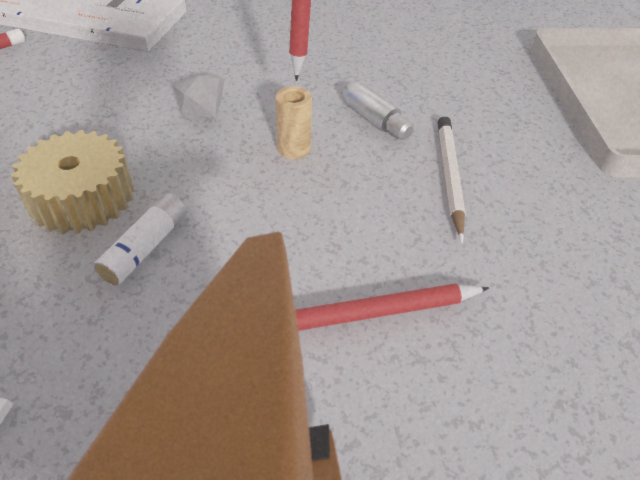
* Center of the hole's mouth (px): (293, 96)
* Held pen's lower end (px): (296, 80)
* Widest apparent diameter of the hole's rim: 22 px
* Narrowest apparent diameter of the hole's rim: 12 px
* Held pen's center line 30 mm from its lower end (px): (300, 23)
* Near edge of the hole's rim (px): (293, 102)
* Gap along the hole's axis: 8.4 mm

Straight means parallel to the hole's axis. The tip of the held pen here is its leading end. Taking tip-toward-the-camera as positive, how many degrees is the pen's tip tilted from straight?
5 degrees

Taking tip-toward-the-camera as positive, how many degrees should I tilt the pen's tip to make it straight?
-5 degrees

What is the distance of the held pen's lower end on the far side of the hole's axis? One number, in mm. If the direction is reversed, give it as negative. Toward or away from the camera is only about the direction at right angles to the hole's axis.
1.3

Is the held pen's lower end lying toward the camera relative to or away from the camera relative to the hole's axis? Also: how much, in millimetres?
Away, 1.3 mm

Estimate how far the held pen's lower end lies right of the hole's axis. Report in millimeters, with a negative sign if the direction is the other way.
1.4
